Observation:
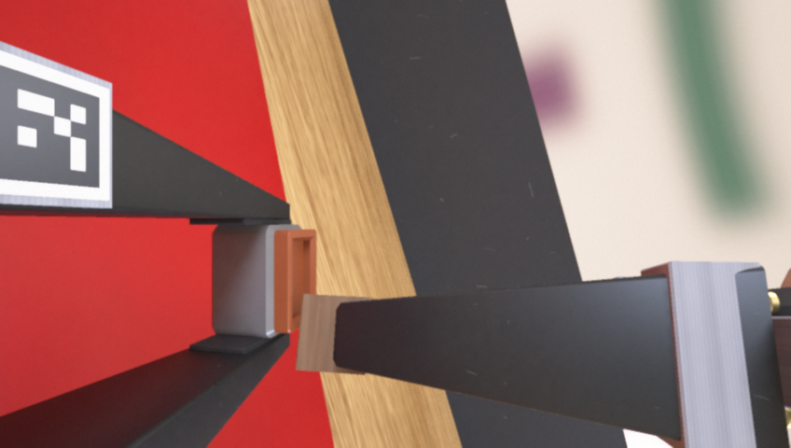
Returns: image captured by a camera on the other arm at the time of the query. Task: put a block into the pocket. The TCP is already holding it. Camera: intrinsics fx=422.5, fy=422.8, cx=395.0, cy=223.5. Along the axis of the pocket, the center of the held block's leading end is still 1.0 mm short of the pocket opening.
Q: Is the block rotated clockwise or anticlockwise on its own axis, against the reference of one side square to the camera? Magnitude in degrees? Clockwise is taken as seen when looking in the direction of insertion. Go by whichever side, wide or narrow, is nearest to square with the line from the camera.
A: anticlockwise, 3°
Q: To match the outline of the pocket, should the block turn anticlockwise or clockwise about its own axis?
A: anticlockwise
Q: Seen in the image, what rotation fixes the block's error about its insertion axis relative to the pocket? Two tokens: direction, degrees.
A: anticlockwise 12
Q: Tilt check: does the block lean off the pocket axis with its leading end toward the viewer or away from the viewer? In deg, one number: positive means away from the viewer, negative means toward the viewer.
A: -4
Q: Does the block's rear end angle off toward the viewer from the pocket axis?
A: no
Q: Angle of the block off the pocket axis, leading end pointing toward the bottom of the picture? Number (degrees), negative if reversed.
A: -1
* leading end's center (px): (306, 330)
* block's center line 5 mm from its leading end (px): (322, 331)
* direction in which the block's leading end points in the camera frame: [-0.99, -0.03, 0.13]
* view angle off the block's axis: 71°
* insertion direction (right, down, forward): [-0.98, 0.00, 0.19]
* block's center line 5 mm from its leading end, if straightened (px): (321, 331)
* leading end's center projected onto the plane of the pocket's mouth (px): (302, 330)
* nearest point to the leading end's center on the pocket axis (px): (307, 277)
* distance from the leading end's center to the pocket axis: 16 mm
